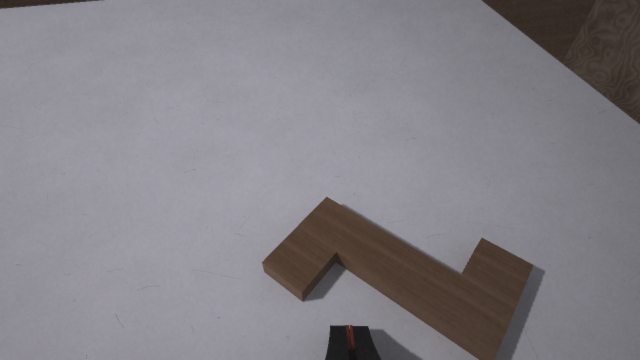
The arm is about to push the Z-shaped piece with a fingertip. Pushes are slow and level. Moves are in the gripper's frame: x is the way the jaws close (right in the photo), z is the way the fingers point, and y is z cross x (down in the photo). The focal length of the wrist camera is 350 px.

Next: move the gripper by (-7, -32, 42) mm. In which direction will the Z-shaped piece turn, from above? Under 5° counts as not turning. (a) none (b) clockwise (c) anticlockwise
b

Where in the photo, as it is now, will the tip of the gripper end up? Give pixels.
(334, 234)

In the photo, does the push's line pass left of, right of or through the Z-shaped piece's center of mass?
Left of it
